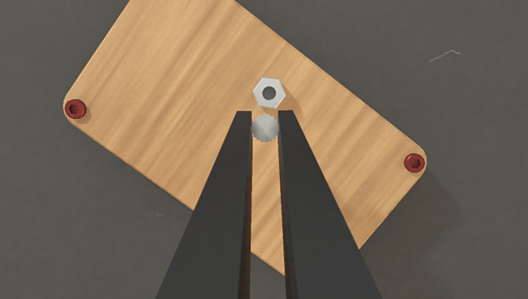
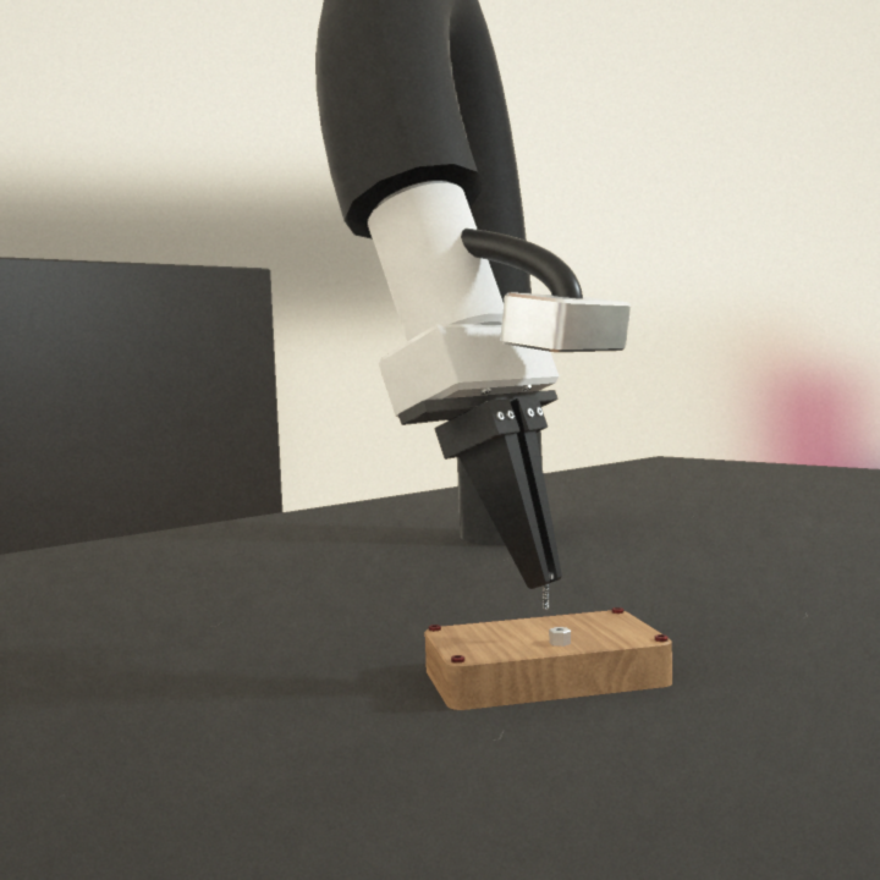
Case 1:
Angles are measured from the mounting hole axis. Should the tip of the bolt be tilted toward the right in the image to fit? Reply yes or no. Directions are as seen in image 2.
yes

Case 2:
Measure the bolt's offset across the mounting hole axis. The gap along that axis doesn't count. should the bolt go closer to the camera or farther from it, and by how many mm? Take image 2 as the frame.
closer to the camera, 6.0 mm

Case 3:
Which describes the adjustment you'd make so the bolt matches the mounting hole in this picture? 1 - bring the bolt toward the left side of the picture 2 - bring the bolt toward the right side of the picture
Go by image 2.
2
